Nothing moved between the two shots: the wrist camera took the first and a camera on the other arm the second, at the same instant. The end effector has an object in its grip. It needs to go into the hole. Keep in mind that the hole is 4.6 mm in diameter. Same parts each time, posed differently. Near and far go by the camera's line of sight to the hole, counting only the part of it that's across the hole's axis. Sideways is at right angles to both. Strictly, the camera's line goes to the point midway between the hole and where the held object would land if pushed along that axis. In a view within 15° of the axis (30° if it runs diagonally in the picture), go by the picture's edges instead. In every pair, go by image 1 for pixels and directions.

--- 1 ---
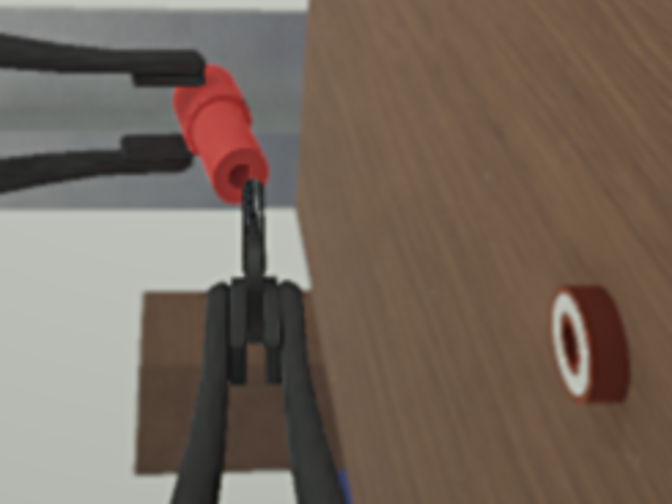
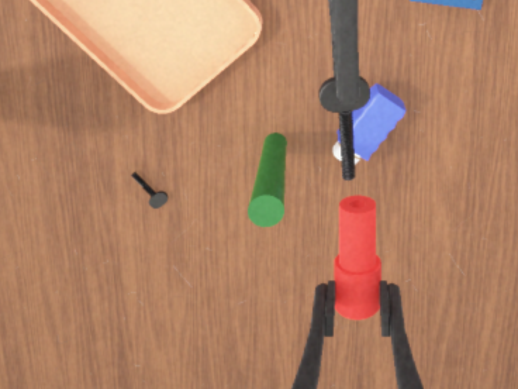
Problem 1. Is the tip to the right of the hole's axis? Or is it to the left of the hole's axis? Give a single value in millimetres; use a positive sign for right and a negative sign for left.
1.0
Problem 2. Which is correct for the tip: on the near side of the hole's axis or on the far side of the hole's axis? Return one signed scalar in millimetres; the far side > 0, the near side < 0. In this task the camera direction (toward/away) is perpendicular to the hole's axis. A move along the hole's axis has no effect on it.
-2.4
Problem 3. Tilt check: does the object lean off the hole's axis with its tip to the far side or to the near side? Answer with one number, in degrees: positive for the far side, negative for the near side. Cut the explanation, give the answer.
10

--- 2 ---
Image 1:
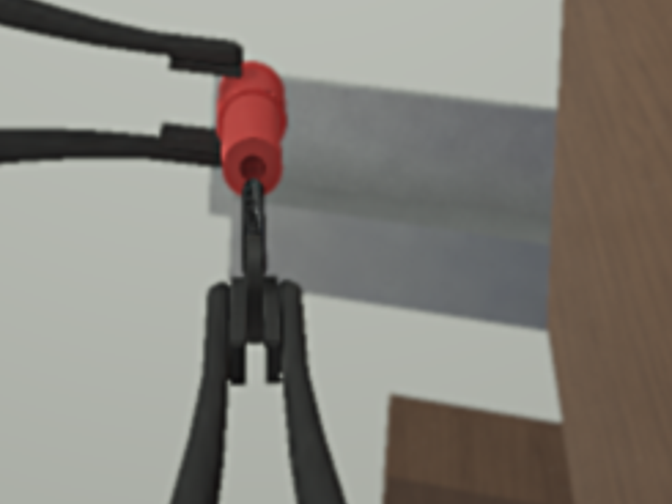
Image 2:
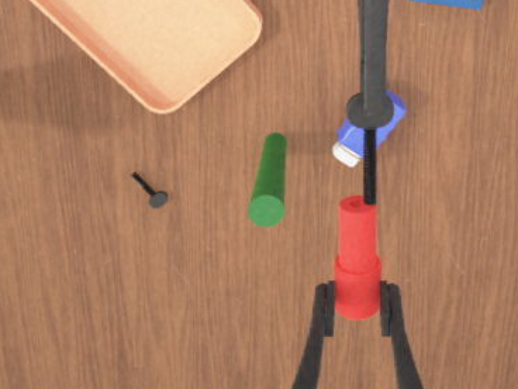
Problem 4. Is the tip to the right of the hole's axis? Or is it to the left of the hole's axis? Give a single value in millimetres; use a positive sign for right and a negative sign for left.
0.0
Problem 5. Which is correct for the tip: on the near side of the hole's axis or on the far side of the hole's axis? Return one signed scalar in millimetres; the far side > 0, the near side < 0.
3.6
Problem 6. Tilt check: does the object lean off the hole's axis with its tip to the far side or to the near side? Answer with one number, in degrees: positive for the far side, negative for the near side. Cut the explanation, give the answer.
0
